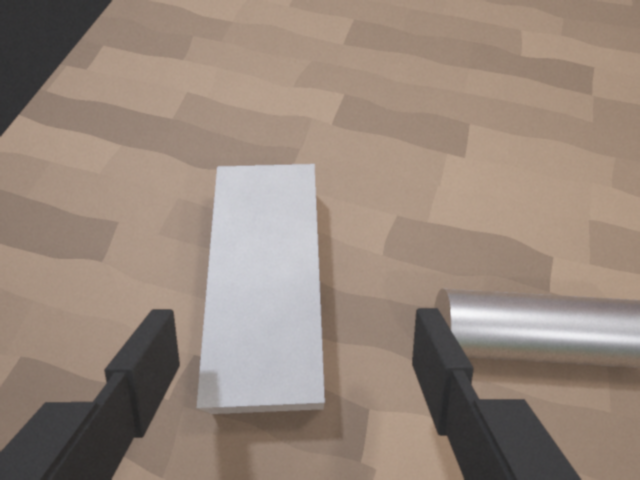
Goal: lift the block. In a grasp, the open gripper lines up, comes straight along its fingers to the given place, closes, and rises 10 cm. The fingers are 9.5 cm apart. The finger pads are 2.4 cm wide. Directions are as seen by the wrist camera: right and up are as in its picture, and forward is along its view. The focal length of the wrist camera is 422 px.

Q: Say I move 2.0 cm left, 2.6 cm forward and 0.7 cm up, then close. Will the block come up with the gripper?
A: No

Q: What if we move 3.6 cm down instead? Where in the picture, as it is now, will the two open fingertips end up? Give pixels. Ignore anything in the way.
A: (177, 427) and (413, 426)

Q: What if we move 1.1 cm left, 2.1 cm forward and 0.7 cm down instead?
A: (170, 342) and (379, 341)
